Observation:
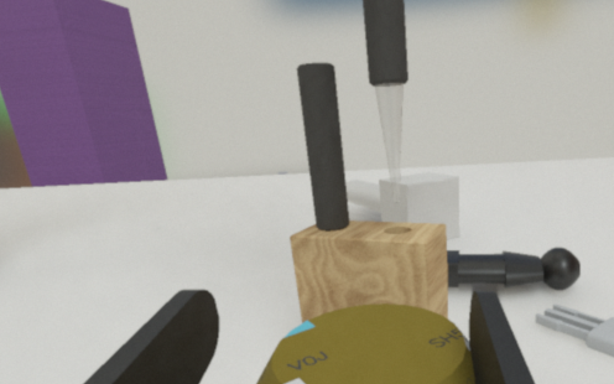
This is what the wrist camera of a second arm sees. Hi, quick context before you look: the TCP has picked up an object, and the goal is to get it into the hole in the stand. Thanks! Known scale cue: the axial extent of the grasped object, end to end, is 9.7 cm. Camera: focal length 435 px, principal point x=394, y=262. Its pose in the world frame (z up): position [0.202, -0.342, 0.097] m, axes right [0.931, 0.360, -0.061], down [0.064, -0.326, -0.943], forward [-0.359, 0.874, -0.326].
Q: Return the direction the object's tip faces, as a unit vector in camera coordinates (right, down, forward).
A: [0.07, 0.95, 0.29]
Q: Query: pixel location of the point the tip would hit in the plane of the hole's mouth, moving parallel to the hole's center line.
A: x=398, y=231
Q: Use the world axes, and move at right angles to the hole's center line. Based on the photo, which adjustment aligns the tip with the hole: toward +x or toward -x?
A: -x
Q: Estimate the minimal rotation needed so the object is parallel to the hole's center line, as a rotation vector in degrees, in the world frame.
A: [2, 1, 0]
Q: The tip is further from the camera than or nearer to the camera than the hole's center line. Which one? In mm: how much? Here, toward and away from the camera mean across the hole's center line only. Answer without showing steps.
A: 1.4 mm nearer
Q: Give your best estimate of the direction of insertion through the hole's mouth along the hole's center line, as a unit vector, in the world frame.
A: [0.00, 0.00, -1.00]
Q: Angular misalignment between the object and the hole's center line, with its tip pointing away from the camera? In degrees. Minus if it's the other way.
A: -2.2
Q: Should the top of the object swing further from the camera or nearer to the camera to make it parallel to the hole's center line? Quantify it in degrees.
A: 2.2 deg nearer
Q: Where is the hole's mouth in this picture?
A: x=397, y=230
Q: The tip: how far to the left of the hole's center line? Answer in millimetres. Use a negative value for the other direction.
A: -0.3
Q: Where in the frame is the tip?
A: x=396, y=203
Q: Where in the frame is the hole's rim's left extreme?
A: x=383, y=231
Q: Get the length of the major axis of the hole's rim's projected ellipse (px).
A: 28
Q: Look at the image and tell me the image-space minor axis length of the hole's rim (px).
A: 7
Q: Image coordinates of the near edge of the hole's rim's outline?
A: x=397, y=234
